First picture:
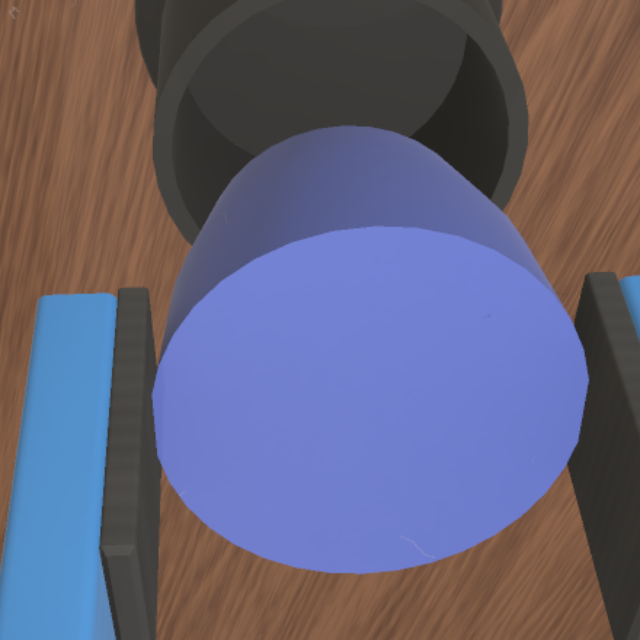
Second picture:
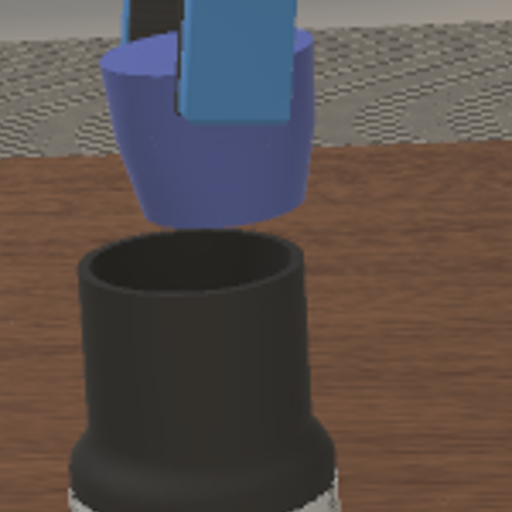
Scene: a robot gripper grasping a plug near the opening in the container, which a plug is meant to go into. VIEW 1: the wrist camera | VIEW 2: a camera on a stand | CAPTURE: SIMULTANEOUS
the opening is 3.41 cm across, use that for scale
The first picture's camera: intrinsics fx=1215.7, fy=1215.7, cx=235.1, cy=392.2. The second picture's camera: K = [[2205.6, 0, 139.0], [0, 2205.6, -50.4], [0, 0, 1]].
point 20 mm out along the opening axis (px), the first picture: (357,263)
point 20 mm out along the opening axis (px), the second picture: (183,143)

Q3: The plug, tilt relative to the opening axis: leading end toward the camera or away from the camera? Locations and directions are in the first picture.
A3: away

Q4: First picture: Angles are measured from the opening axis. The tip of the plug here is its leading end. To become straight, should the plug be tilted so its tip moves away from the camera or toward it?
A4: It should be tilted so its tip moves toward the camera.
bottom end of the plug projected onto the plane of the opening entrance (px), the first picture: (335,205)
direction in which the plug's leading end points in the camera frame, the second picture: [0.12, 0.98, 0.16]
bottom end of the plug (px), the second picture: (224,203)

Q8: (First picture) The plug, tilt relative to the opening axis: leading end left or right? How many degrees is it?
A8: 1° left

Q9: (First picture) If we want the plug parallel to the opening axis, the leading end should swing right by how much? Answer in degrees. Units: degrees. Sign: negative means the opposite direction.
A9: 1
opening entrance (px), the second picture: (190,260)
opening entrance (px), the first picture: (339,152)
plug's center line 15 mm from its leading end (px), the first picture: (355,338)
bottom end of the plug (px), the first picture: (341,253)
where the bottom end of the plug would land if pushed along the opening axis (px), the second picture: (227,256)

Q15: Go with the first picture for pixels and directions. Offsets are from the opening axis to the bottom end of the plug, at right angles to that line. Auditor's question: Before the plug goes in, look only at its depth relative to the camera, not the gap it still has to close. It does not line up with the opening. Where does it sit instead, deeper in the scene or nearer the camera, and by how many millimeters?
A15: Deeper in the scene, 6.1 mm

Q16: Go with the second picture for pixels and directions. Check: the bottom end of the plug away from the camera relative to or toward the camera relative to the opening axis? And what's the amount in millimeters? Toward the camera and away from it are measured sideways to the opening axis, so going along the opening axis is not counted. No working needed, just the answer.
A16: 1.0 mm away
